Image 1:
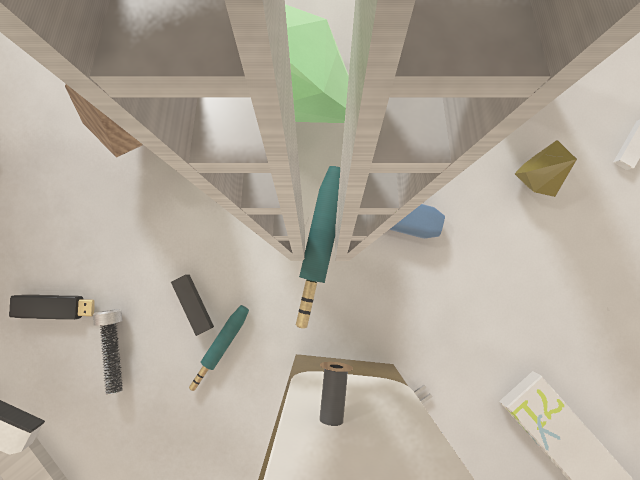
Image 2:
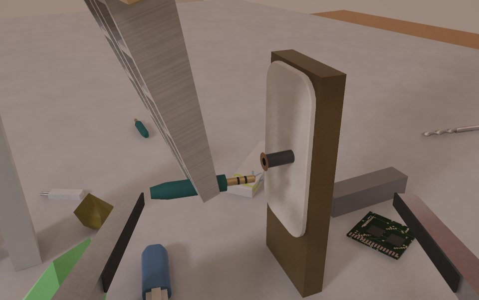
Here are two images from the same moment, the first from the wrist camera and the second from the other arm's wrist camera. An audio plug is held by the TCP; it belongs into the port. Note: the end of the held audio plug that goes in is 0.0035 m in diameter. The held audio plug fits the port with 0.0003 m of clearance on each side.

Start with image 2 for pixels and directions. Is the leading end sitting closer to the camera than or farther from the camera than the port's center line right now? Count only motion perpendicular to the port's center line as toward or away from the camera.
Closer
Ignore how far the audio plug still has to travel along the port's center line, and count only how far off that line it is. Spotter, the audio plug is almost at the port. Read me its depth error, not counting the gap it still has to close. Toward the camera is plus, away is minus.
+8.8 mm
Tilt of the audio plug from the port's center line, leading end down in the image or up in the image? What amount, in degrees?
4° down
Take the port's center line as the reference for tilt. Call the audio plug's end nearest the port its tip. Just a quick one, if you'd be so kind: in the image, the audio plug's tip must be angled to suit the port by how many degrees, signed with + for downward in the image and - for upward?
-4°
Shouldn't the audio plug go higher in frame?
Yes
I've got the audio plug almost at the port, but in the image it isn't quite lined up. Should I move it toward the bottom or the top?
top
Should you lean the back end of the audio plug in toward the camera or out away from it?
toward
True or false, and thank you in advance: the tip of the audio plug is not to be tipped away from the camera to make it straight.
False
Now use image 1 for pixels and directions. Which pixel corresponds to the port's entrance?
(336, 366)
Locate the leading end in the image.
(301, 327)
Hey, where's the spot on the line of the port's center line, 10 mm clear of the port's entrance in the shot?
(339, 331)
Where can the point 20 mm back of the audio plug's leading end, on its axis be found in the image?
(316, 259)
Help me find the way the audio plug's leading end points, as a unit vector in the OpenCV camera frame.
[-0.22, 0.97, -0.05]
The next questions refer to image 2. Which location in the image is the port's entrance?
(264, 161)
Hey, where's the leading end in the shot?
(255, 178)
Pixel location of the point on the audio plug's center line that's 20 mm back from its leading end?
(212, 184)
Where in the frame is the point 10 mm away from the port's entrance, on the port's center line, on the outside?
(245, 165)
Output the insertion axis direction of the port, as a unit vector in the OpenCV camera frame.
[0.93, -0.18, 0.32]
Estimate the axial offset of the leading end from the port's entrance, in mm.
9.7
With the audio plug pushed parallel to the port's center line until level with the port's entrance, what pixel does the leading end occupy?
(274, 174)
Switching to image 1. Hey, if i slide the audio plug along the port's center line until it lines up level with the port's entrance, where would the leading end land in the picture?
(297, 361)
